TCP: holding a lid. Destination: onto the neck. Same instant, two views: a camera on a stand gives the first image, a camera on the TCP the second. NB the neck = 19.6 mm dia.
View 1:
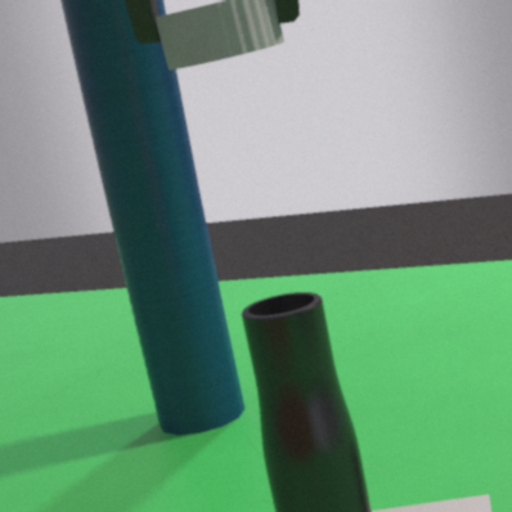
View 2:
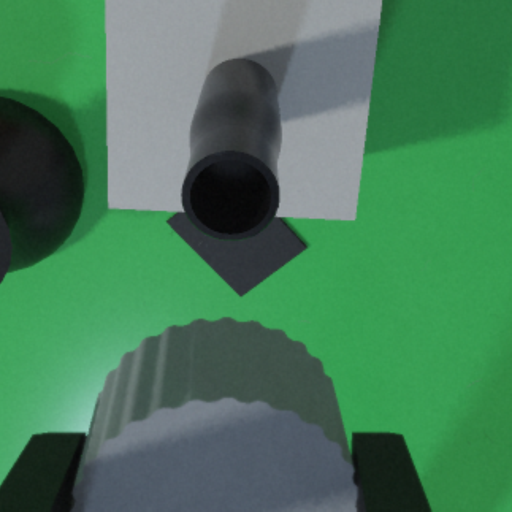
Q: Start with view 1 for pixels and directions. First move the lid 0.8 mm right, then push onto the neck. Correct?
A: No. Swing the lid's rear end 3° right, pivoting on its leading end. Then make that move, and guide it straight on.
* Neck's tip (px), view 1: (281, 304)
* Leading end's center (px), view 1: (227, 55)
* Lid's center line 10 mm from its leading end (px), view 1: (215, 10)
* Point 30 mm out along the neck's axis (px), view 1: (256, 180)
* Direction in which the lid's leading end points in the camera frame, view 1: [0.22, 0.93, 0.28]
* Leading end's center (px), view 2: (218, 420)
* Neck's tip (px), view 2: (230, 197)
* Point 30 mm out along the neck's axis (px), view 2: (223, 280)
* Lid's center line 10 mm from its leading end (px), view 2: (217, 500)
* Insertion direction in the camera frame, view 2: [-0.03, -0.32, 0.95]
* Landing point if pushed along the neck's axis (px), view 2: (234, 196)
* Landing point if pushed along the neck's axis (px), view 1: (278, 305)
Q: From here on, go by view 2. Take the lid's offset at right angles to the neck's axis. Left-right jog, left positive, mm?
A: 0.8 mm
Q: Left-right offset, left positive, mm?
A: -0.8 mm
